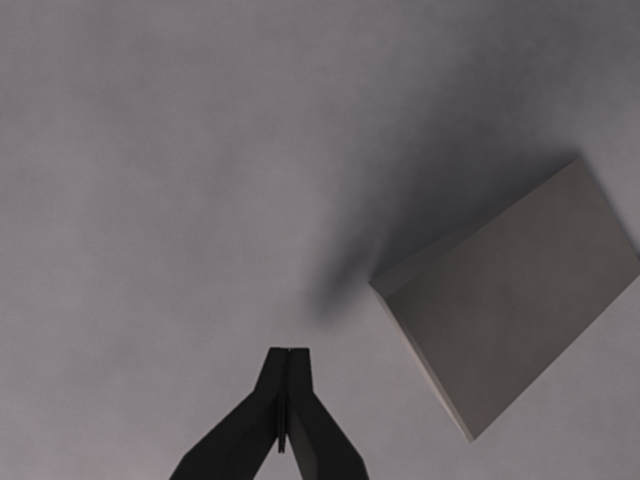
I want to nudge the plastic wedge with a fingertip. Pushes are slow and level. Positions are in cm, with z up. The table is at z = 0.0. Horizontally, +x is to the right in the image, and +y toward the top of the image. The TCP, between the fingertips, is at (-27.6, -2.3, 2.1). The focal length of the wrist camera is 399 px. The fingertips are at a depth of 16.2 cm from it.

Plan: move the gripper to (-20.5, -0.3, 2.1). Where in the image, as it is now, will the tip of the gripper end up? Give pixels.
(464, 317)

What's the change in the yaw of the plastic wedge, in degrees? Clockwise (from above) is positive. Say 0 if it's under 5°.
0
